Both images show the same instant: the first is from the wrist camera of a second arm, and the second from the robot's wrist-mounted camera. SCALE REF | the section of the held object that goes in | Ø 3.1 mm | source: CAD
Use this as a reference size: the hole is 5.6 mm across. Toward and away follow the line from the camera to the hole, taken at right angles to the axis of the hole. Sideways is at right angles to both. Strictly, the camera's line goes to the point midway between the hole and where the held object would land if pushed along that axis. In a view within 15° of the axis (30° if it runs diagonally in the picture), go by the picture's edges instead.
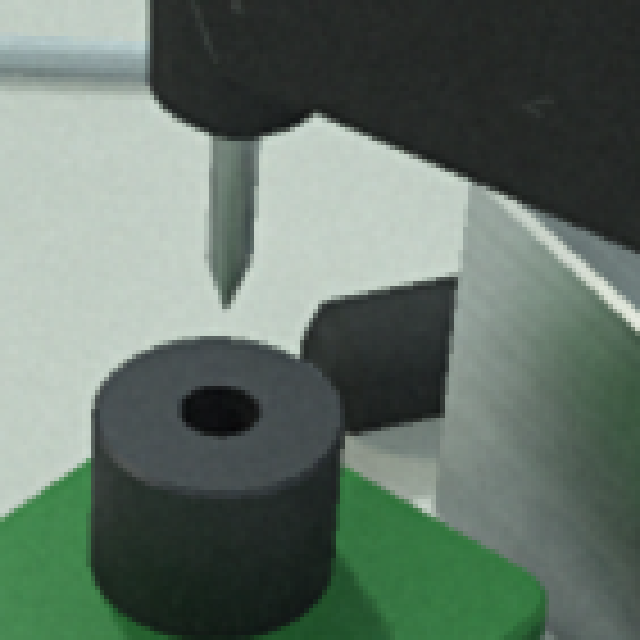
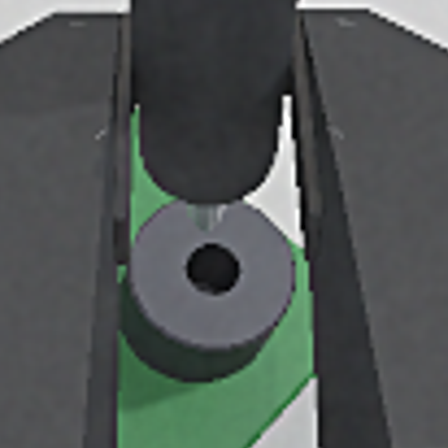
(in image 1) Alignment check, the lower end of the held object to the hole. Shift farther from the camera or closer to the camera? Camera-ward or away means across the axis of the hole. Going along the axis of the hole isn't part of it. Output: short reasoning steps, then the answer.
Image 1: bottom at (226, 307), hole at (219, 410)
Image 2: bottom at (205, 231), hole at (213, 269)
Let g be the gap along the axis, d the offset away from image 1's camera, and s the offset to the right in image 1
s ≈ 0.1 mm
In image 1 it looks 6.8 mm out along the axis: 0.77 g + 0.64 d = 6.8
In image 2 it looks -2.1 mm across the axis (right is positive): 0.94 d + 0.35 s = -2.1
Solving: g = 10.7 mm, d = -2.3 mm
So: farther
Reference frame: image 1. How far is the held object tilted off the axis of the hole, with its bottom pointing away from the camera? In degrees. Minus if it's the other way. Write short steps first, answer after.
If it were straight, the held object would be seen about 53° from end-on
It's seen about 45° from end-on
Its top leans 53 - 45 = 8° closer to the camera, so its bottom points farther from the camera
So: 8
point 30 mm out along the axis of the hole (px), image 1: (238, 39)
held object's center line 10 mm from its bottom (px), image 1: (232, 195)
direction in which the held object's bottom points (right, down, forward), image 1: [-0.11, 0.71, 0.69]
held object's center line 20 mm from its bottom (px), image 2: (208, 142)
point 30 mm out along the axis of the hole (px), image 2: (266, 147)
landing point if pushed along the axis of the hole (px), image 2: (190, 268)
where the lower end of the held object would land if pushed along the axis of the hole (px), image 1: (219, 432)
